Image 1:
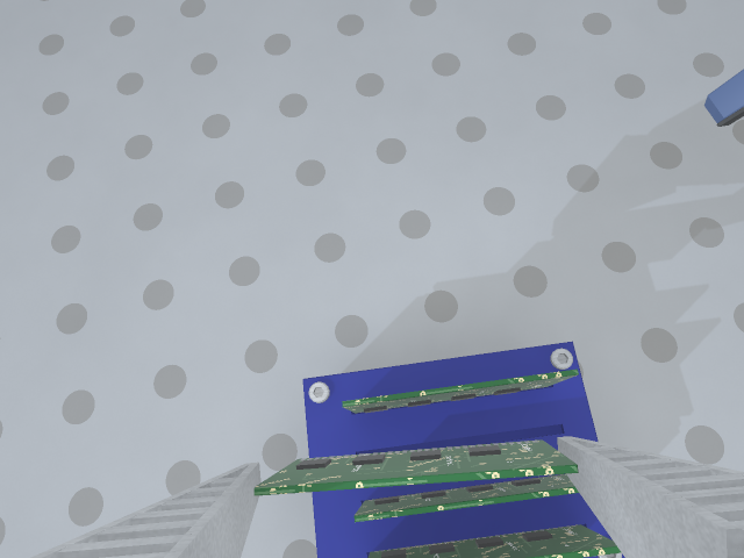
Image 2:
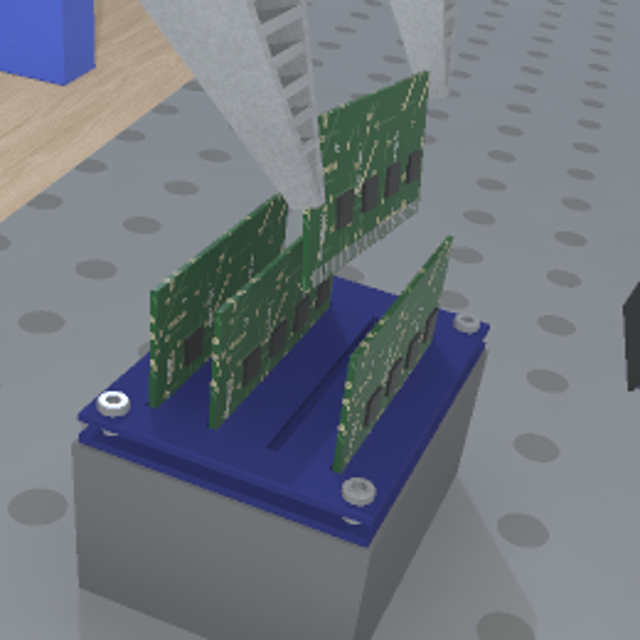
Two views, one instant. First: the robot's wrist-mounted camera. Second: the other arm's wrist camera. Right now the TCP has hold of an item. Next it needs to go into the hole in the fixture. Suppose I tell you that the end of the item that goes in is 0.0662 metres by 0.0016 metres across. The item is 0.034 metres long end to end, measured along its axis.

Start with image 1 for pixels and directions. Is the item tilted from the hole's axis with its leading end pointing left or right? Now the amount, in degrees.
Right, 4 degrees
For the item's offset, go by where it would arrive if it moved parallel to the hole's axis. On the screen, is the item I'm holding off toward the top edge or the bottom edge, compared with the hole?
bottom
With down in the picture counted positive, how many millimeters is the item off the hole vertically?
2.4 mm
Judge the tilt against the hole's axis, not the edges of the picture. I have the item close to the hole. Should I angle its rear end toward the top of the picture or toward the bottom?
Top
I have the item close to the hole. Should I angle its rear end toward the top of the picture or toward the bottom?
Top
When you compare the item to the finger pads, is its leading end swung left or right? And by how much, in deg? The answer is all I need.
Right, 8 degrees
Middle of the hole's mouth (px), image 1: [459, 442]
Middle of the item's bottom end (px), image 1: [417, 452]
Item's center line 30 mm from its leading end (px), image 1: [410, 476]
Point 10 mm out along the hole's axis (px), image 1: [462, 442]
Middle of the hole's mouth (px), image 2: [330, 376]
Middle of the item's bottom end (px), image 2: [366, 247]
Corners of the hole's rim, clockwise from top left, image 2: [373, 316], [383, 319], [277, 451], [265, 447]
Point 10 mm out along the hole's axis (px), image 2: [336, 341]
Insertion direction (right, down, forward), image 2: [-0.14, 0.77, 0.62]
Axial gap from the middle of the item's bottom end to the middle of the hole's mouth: 28.2 mm
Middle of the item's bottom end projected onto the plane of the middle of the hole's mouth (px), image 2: [350, 349]
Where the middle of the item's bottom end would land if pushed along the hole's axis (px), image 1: [415, 450]
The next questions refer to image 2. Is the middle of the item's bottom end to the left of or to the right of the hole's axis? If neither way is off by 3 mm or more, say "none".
Right
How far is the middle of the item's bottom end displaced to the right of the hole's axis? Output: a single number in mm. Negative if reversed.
3.7
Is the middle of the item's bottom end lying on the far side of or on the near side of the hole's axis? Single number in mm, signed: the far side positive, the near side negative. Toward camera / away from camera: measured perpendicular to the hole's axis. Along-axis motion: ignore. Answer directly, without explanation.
13.8
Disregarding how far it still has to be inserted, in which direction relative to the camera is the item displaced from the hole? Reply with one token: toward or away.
away
